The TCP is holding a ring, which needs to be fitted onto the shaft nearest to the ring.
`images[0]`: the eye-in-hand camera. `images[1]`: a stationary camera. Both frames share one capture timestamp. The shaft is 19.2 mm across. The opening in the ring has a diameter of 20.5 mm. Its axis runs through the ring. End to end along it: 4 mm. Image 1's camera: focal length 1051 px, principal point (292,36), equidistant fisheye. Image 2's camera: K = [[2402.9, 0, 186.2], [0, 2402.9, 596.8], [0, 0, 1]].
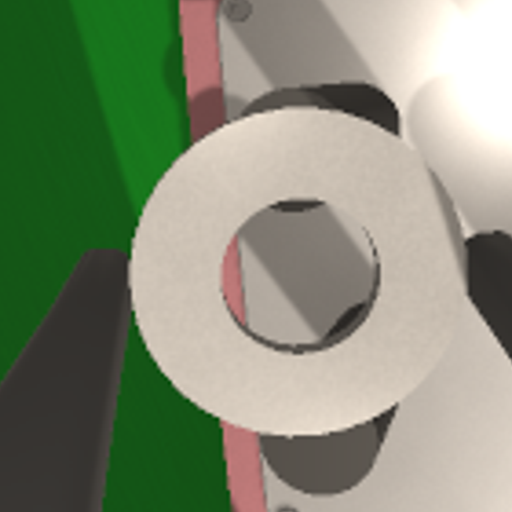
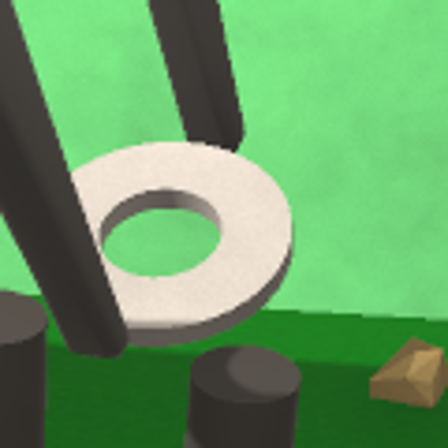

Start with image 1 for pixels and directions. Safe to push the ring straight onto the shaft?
Not yet. Tilt the ring's rear end 18 degrees left, pivoting on its leading end. Shift the ring 6 mm left and 14 mm up in the image. Then slide it straight on.
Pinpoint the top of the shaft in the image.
(290,150)
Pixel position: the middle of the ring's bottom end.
(298,270)
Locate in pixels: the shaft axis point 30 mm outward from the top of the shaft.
(236,169)
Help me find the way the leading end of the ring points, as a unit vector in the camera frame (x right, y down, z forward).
[-0.08, 0.01, 1.00]
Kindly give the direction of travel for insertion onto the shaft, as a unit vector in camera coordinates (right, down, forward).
[0.22, 0.03, 0.97]
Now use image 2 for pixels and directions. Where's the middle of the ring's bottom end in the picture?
(162,251)
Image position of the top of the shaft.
(245,373)
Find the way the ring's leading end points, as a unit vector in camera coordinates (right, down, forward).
[0.09, 0.60, 0.80]
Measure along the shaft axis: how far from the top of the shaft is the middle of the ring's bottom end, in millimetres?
23 mm
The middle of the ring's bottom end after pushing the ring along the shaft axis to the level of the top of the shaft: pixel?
(156,369)
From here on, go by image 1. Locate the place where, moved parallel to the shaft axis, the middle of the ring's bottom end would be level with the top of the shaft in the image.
(330,242)
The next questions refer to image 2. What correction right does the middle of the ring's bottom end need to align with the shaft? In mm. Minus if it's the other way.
15
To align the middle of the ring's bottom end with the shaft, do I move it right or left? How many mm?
15 mm right
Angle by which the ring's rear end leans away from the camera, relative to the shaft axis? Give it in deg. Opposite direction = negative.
-16
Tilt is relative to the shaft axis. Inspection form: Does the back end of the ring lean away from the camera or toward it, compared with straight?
The back end leans 16° toward the camera.
